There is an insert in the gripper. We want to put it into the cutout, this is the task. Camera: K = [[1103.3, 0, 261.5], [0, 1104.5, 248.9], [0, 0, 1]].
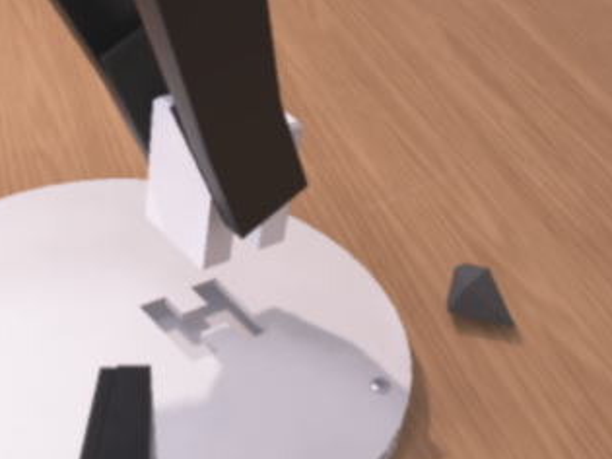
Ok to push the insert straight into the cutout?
Yes. It's lined up and straight, so guide it straight in.
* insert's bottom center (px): [214, 232]
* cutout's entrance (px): [204, 318]
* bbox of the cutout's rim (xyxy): [144, 278, 263, 362]
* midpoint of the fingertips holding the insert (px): [225, 174]
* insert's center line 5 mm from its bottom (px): [216, 216]
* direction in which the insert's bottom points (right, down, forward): [-0.12, 0.79, 0.59]
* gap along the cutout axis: 28.3 mm
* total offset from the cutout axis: 0.1 mm
